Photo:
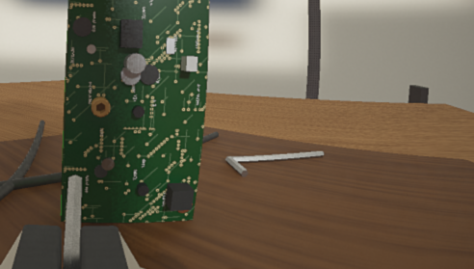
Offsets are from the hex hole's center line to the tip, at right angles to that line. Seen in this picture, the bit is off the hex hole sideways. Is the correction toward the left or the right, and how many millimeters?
Toward the right, 9.1 mm

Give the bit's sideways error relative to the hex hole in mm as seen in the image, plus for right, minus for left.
-9.1 mm

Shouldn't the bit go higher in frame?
Yes

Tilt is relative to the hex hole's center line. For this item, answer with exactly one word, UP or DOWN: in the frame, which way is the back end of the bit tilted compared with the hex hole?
DOWN

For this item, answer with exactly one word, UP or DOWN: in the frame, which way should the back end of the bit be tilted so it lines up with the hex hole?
UP
